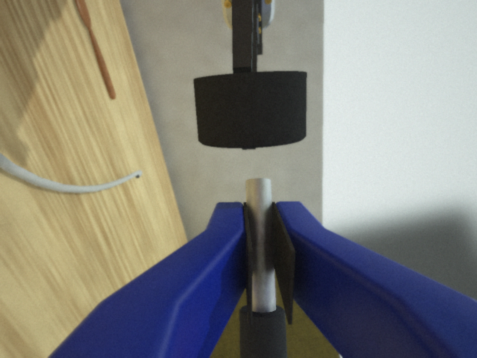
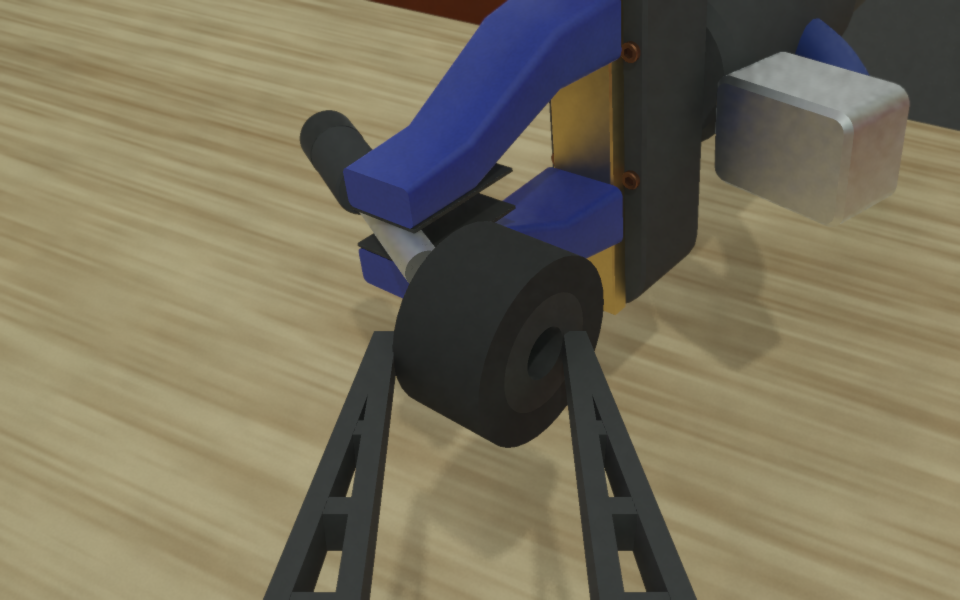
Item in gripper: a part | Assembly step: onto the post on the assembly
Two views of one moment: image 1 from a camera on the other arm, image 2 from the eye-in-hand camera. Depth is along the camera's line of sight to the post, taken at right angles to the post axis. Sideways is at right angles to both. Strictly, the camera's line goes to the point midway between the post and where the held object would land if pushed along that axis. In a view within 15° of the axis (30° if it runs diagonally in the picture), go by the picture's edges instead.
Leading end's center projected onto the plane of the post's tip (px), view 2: (431, 276)
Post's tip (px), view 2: (425, 269)
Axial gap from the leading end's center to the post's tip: 14.2 mm
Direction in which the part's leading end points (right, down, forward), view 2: [-0.76, -0.34, 0.55]
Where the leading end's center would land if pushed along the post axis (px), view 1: (252, 180)
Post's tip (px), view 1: (258, 180)
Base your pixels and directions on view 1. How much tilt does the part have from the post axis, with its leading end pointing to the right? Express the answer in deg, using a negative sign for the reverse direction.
0
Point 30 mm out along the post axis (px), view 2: (485, 351)
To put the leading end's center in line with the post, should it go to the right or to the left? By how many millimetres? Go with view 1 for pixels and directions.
1.8 mm right
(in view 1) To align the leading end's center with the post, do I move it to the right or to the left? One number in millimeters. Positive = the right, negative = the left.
1.8
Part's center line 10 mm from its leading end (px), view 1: (250, 109)
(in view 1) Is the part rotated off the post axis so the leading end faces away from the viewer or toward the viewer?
Away
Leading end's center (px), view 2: (458, 312)
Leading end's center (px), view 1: (251, 139)
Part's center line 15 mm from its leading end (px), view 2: (521, 342)
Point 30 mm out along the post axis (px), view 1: (255, 97)
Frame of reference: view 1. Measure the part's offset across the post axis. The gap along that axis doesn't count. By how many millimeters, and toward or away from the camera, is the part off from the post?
1.1 mm toward the camera.
